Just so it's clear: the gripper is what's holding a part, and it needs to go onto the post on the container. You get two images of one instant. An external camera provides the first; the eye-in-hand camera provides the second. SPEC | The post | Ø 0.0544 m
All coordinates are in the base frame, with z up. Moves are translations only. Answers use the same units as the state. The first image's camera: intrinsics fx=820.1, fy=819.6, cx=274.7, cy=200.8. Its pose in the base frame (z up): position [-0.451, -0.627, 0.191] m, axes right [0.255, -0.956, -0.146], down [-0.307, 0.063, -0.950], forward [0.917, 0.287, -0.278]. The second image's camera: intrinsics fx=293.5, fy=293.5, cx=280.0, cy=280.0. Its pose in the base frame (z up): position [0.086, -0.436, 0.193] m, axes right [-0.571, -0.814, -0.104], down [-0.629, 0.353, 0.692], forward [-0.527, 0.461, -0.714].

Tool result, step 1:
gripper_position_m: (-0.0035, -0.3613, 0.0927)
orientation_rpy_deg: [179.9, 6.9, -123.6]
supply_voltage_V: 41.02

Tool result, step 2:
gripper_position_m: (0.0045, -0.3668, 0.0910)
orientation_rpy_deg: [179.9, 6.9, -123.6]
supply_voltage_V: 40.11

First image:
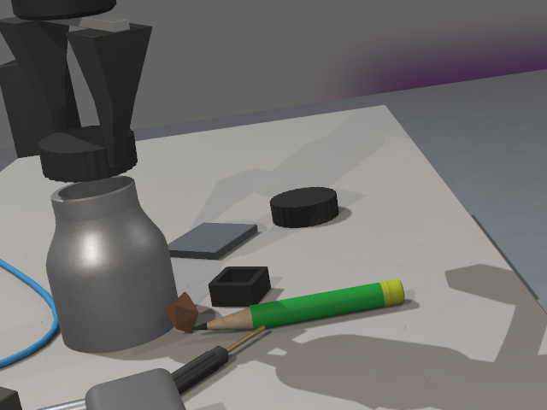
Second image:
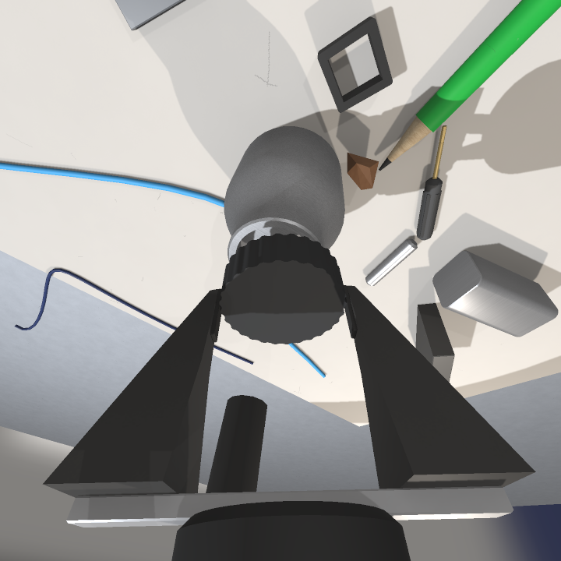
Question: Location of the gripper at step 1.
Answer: (-0.0035, -0.3613, 0.0927)
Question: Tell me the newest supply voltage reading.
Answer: 40.11 V
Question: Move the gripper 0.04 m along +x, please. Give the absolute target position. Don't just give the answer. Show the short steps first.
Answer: Now at (0.0045, -0.3668, 0.0910)
Move by (0.0400, 0.0000, 0.0000)
x: 0.0045 + 0.0400 = 0.0445
y: -0.3668 + 0.0000 = -0.3668
z: 0.0910 + 0.0000 = 0.0910
So: (0.0445, -0.3668, 0.0910)
